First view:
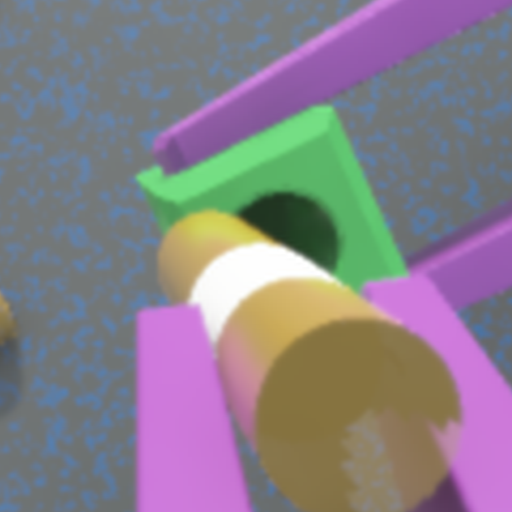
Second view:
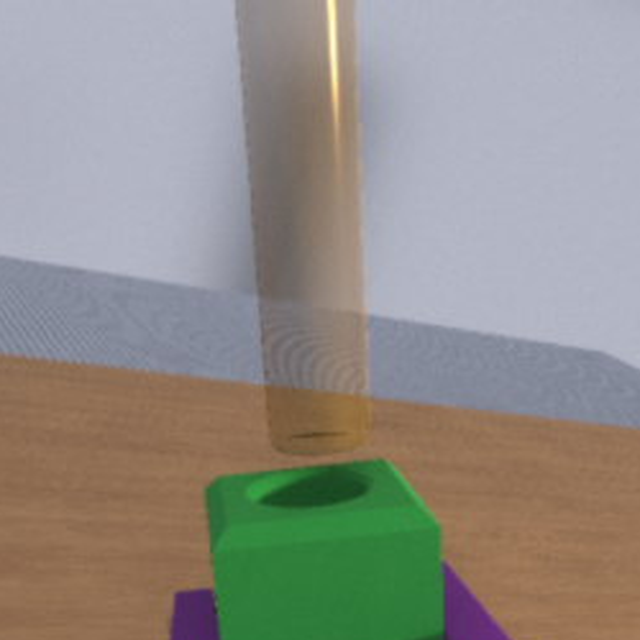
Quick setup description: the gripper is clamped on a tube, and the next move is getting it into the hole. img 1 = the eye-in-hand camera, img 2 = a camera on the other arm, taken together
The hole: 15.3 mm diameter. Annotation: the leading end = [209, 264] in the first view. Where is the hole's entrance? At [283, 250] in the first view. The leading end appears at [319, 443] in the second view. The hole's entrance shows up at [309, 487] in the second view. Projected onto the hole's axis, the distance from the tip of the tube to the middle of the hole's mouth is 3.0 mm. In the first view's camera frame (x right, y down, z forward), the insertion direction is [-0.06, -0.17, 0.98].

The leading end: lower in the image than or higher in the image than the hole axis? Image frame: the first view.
Lower

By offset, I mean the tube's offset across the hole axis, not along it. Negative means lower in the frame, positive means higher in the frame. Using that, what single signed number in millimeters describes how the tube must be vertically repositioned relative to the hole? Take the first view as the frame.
+2 mm

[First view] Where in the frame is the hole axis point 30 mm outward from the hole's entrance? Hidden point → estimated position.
[317, 272]

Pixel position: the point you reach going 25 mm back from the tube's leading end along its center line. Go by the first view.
[228, 284]

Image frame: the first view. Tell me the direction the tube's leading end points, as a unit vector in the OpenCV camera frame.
[-0.06, -0.17, 0.98]

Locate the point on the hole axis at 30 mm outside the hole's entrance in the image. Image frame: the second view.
[294, 246]

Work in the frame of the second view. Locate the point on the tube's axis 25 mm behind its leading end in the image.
[308, 254]

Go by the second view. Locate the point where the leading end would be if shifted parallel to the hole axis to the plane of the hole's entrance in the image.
[321, 465]

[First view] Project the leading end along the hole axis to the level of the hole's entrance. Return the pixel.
[207, 262]
